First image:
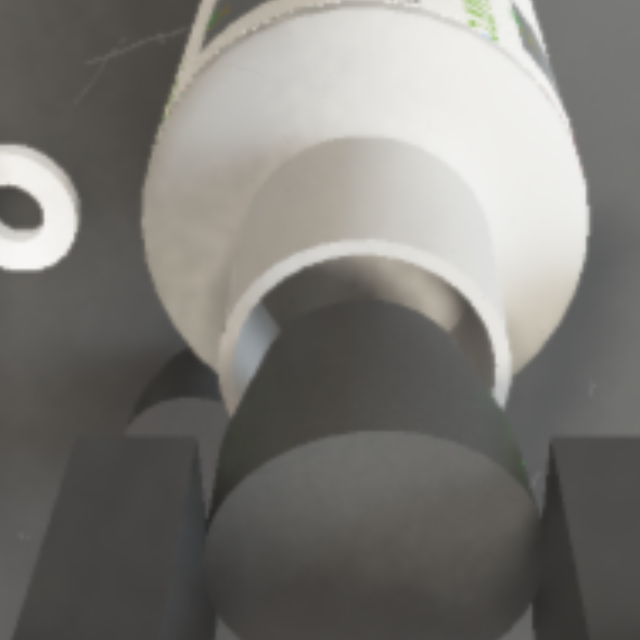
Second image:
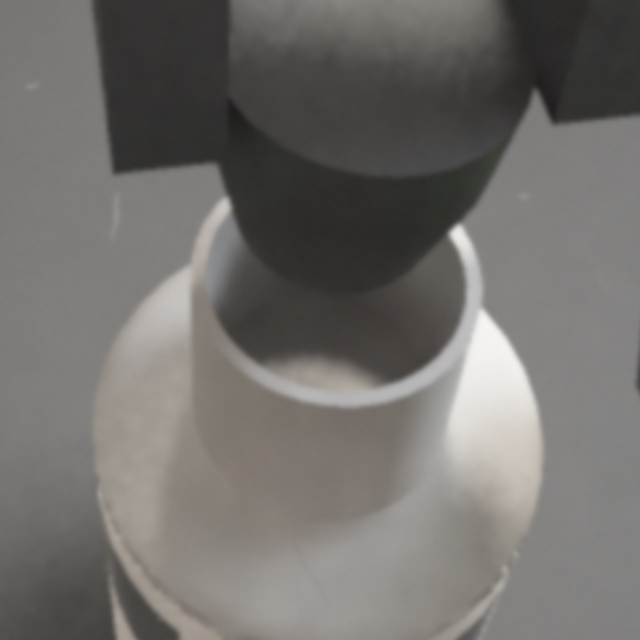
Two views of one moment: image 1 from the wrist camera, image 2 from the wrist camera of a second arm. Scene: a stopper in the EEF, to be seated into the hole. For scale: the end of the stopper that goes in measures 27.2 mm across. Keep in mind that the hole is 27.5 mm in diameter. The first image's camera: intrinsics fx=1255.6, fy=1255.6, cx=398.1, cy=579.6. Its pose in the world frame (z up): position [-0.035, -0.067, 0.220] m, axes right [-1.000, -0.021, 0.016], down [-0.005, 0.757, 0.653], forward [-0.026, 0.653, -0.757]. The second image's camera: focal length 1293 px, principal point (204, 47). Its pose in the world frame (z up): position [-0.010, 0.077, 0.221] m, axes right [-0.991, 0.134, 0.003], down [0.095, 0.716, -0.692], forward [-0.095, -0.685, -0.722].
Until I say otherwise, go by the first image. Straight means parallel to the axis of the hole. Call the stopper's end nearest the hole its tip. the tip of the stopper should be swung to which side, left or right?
right
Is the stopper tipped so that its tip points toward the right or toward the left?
Its tip points toward the left.
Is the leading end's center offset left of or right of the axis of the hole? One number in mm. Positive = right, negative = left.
0
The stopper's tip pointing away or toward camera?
toward
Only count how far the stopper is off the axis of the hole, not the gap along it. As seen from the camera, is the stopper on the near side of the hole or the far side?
near
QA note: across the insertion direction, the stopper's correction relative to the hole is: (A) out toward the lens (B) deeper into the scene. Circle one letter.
B
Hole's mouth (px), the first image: (364, 376)
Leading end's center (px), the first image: (362, 392)
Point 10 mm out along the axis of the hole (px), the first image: (364, 429)
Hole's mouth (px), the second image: (335, 273)
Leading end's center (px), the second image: (333, 204)
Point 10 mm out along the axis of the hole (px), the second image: (343, 217)
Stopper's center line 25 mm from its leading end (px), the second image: (372, 43)
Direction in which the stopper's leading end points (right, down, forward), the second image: [-0.06, 0.66, 0.75]
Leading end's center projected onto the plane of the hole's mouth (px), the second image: (327, 249)
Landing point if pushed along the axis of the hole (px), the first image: (362, 350)
